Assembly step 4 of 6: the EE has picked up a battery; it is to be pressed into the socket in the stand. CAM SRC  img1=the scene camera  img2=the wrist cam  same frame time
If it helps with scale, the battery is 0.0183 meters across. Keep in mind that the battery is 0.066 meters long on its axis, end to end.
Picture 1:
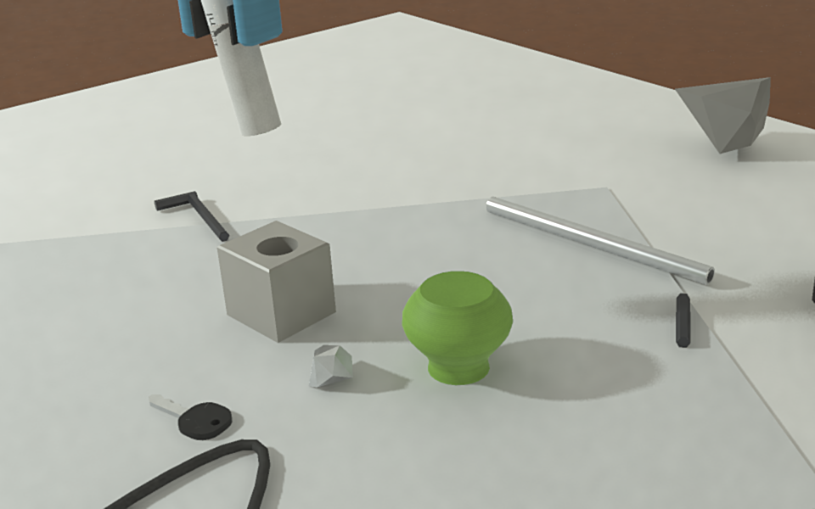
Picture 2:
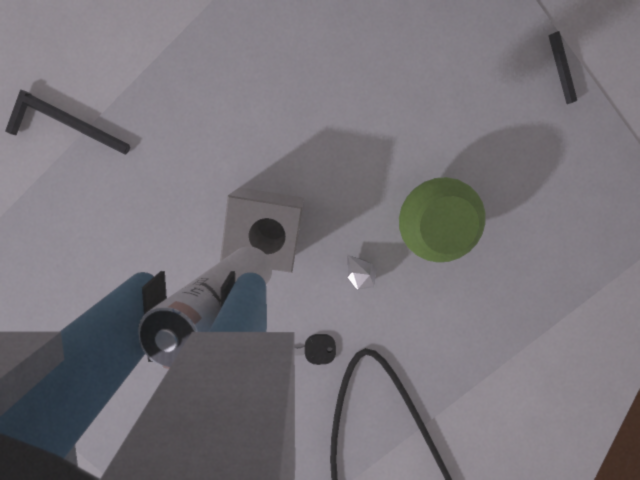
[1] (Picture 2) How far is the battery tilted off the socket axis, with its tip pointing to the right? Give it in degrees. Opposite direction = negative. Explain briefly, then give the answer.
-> Tip at (250, 268)
50 mm back along its center line: (193, 317)
If it were straight, that would be at (227, 315)
The difference has a component of 34.8 px to the left
At about 3.37 px/mm, that's 34.8 / 3.37 = 10.3 mm
Its back end leans asin(10.3 / 50) = 12° that way, so its tip points to the right
Answer: 12

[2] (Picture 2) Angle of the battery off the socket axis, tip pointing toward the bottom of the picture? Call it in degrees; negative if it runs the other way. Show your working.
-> Tip at (250, 268)
50 mm back along its center line: (193, 317)
If it were straight, that would be at (227, 315)
The difference has a component of 2.7 px toward the bottom of the picture
At about 3.16 px/mm, that's 2.7 / 3.16 = 0.9 mm
Its back end leans asin(0.9 / 50) = 1° that way, so its tip points toward the top of the picture
Answer: -1

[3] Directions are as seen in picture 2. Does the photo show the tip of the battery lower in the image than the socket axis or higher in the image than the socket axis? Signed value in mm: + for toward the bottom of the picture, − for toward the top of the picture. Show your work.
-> Tip at (250, 268), socket at (267, 236)
Gap along the axis ≈ 57.8 mm
Pushed straight in, it lands at (265, 237)
Its miss has a component of 0.9 px toward the bottom of the picture
Scale that way ≈ 1.85 px/mm
Offset = 0.9 / 1.85 = 0.5 mm
Answer: 0.5
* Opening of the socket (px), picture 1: (277, 246)
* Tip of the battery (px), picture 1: (261, 129)
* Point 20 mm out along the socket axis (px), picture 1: (272, 207)
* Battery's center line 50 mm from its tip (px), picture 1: (229, 17)
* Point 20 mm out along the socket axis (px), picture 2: (262, 245)
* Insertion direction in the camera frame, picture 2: [-0.01, -0.22, 0.98]
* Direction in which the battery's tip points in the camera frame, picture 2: [0.20, -0.23, 0.95]
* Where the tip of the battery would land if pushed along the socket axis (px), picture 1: (275, 246)

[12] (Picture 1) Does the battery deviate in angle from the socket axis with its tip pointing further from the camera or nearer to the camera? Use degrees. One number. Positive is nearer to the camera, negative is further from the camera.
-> 8

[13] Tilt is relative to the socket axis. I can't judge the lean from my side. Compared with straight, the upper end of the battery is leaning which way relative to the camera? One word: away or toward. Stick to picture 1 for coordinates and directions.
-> away
